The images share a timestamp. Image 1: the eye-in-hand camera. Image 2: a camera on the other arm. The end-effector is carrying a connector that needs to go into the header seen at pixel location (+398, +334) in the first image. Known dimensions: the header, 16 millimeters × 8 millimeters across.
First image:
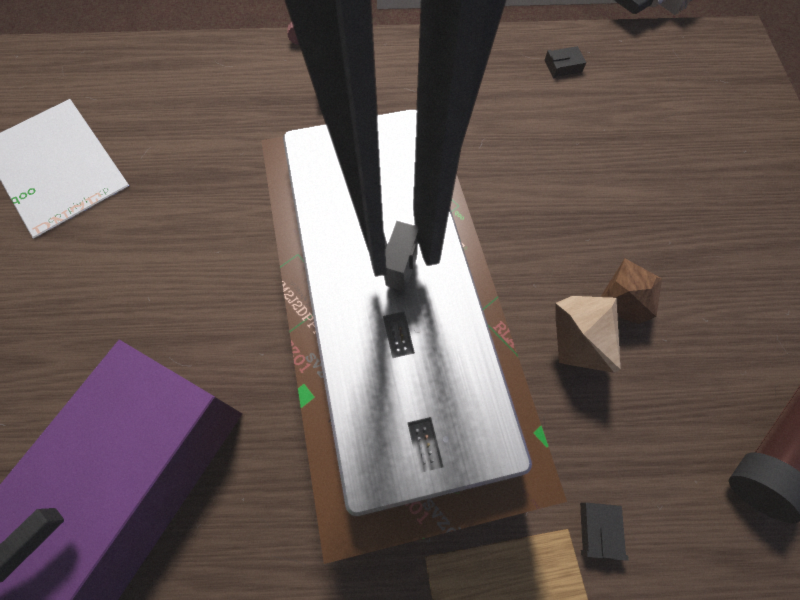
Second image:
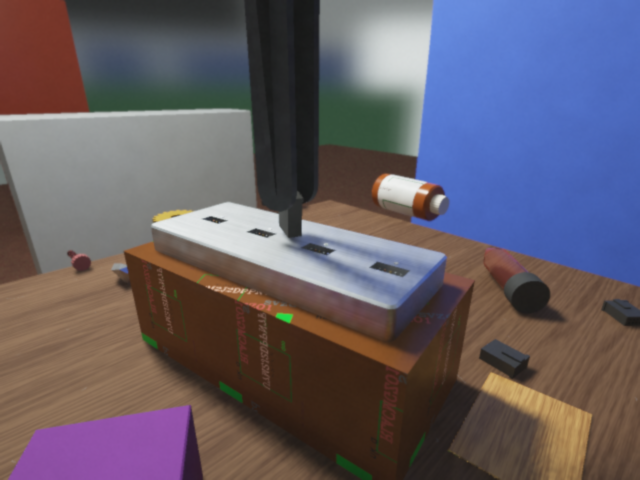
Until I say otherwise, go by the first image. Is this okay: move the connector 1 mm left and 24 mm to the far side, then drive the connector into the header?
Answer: Not yet. That move goes the wrong way. Tilt the connector's top 2° right and 5° to the far side, pivoting on its lower end. Roll it 31° counterclockwise, as seen from its top. Move the connector 1 mm left and 24 mm to the near side. Then slide it straight in.

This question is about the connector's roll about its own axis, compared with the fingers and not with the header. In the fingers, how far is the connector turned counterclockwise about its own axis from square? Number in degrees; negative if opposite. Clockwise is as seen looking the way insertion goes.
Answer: -31
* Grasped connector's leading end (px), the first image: (401, 270)
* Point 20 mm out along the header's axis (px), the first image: (398, 313)
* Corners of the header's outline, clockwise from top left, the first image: (382, 315), (404, 311), (415, 353), (392, 358)
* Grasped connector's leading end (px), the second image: (290, 231)
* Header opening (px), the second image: (318, 249)
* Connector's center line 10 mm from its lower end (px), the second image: (290, 213)
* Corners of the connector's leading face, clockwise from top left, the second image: (278, 226), (291, 224), (301, 236), (288, 238)
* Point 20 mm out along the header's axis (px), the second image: (318, 209)
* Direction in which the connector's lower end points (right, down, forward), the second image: [-0.04, 0.88, 0.47]
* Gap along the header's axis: 2 mm
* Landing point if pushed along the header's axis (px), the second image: (290, 235)
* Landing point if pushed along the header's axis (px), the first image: (401, 272)

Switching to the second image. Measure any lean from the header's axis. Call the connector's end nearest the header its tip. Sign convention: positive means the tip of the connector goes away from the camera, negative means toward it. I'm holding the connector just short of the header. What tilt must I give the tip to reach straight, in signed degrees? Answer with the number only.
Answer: -5

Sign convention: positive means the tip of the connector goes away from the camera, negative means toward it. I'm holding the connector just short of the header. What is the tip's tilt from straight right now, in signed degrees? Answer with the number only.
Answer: 5
